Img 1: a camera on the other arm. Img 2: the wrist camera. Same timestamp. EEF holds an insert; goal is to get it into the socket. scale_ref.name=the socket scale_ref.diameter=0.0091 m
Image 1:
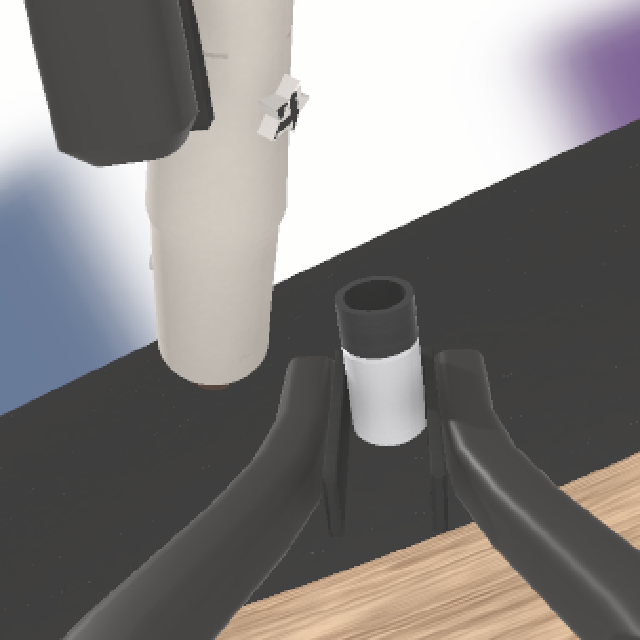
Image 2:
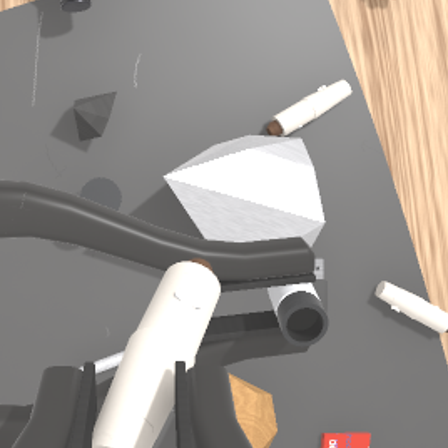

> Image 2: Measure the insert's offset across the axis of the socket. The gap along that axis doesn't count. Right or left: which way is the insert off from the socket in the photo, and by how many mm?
Left, 19.3 mm
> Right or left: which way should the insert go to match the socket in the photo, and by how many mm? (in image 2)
Right, 19.3 mm
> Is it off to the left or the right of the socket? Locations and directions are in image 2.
left
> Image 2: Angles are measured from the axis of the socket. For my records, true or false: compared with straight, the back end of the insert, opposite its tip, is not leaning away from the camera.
False
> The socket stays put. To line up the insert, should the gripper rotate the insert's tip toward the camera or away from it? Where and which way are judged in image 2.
Rotate the tip 10° away from the camera.
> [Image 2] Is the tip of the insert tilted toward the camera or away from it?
toward
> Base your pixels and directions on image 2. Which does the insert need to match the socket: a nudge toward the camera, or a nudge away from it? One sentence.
It needs a nudge away from the camera.
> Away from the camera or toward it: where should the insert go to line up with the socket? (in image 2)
Away from it
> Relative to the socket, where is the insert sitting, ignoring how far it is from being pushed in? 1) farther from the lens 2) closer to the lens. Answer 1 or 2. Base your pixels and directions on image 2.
2
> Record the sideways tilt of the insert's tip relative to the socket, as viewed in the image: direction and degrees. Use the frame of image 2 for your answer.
Right, 23°
